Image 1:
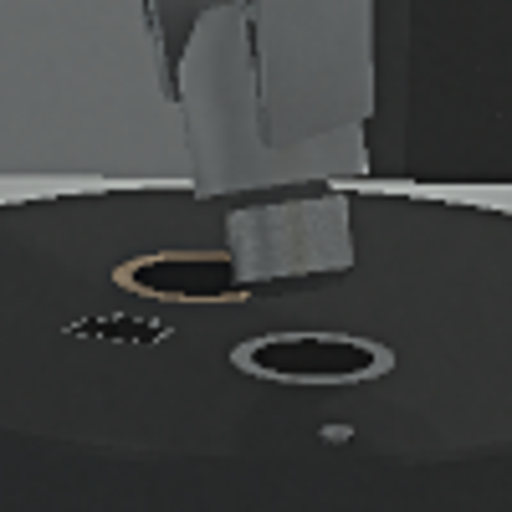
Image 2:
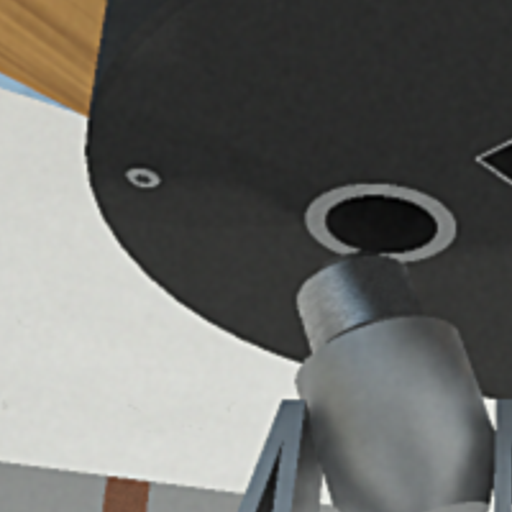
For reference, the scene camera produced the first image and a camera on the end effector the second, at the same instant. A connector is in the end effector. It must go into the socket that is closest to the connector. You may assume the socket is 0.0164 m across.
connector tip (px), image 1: (296,293)
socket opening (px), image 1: (313,358)
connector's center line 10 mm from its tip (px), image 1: (286,217)
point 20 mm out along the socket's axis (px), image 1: (317,213)
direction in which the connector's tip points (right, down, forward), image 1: [0.14, 0.99, -0.04]
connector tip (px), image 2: (348,274)
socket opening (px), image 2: (381,225)
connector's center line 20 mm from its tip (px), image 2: (392,401)
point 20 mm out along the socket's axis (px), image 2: (375,351)
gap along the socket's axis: 11 mm
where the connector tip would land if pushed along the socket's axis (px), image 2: (352,207)
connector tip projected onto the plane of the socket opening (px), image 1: (294,370)

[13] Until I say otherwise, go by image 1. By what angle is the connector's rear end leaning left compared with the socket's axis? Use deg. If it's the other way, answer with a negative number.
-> +10

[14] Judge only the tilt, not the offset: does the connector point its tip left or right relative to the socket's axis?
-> right

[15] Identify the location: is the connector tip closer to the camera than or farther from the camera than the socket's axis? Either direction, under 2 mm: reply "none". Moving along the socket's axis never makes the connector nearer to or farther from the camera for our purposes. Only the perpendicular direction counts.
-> closer

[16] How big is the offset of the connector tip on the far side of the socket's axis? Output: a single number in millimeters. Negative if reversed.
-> -5

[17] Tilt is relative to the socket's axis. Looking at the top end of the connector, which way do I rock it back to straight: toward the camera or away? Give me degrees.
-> Toward the camera, 17°

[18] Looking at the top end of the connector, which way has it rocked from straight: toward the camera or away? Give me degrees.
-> Away from the camera, 17°

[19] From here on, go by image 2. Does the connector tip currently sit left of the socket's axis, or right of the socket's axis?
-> left
